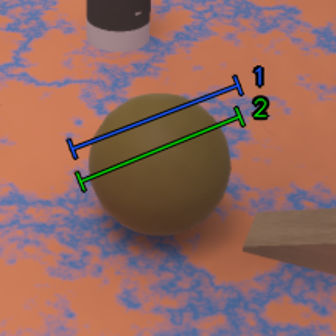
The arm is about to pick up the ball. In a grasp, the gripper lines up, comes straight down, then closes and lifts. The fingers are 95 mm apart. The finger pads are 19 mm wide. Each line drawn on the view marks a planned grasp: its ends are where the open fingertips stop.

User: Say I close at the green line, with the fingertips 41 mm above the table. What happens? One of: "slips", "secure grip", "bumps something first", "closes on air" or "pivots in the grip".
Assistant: secure grip
